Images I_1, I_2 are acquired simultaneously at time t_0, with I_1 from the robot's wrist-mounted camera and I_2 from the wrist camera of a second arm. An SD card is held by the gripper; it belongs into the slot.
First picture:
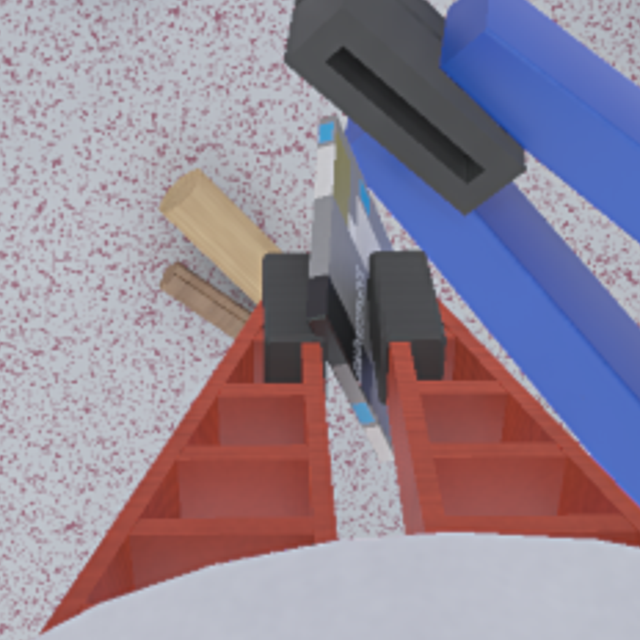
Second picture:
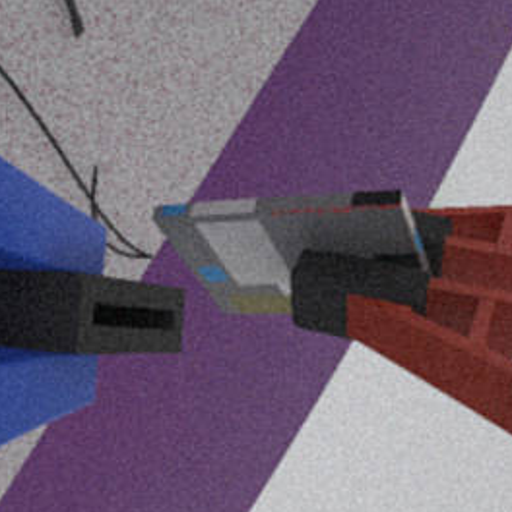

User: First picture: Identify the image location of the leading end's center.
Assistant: (360, 190)

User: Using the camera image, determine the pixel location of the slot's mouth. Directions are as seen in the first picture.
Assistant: (407, 117)

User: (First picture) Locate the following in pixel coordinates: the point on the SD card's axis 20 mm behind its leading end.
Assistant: (356, 310)

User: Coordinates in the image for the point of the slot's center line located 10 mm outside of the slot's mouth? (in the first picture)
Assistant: (406, 162)

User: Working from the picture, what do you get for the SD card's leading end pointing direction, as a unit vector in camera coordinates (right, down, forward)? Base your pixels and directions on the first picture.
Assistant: [0.10, -0.71, 0.70]

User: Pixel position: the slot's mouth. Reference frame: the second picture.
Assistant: (137, 317)

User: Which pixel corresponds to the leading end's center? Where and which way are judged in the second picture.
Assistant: (191, 263)

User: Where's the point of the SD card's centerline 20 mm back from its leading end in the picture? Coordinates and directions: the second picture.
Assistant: (331, 259)

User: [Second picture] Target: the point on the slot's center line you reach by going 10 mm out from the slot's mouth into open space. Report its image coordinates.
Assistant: (203, 322)

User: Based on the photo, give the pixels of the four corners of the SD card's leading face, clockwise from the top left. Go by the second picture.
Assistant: (154, 205), (226, 301), (223, 314), (150, 219)

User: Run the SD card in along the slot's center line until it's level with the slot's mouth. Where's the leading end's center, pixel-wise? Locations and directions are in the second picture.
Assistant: (141, 261)

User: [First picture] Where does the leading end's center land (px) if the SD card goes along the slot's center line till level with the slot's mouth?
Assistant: (362, 156)

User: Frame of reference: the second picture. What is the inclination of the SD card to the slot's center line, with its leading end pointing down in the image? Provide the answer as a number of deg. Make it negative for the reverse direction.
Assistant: 4

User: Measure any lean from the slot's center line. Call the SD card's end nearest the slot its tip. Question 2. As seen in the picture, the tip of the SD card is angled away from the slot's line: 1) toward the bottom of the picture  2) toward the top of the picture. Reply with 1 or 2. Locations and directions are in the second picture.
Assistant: 1

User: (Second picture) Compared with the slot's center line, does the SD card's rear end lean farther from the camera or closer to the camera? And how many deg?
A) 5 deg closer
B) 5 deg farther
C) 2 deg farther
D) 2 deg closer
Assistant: A

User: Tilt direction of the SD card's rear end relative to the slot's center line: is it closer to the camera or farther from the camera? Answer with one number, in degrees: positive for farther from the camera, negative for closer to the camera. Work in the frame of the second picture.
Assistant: -5

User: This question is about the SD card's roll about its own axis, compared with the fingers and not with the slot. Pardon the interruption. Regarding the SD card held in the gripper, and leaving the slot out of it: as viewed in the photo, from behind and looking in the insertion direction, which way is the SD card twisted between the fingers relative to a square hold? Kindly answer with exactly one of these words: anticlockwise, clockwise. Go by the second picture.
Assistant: anticlockwise

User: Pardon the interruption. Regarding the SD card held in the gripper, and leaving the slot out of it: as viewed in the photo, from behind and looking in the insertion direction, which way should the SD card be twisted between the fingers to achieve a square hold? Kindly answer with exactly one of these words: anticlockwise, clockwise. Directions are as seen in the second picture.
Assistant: clockwise

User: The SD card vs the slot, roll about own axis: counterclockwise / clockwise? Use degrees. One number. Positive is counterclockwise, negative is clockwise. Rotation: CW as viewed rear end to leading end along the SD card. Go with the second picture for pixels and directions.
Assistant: -28

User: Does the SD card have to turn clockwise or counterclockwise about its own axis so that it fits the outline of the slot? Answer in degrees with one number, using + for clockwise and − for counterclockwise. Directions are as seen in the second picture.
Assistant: -28
